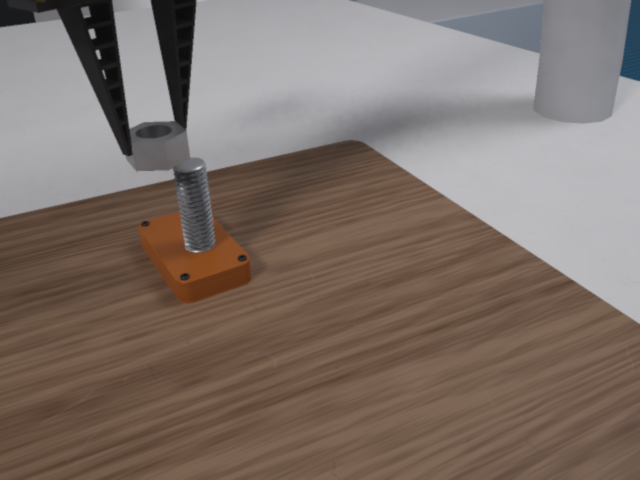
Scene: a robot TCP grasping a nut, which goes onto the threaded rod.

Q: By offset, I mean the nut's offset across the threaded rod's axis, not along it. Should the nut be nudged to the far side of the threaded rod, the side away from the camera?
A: Yes
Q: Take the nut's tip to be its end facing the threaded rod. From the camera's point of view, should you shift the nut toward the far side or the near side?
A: The far side
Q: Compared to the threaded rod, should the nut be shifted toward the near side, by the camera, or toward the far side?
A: Toward the far side, 4.2 mm.
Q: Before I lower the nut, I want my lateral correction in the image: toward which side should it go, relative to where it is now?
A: The right.
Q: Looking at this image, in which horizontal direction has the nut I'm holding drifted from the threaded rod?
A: To the left.
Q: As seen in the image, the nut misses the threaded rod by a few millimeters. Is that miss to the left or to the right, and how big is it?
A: To the left, 16.9 mm
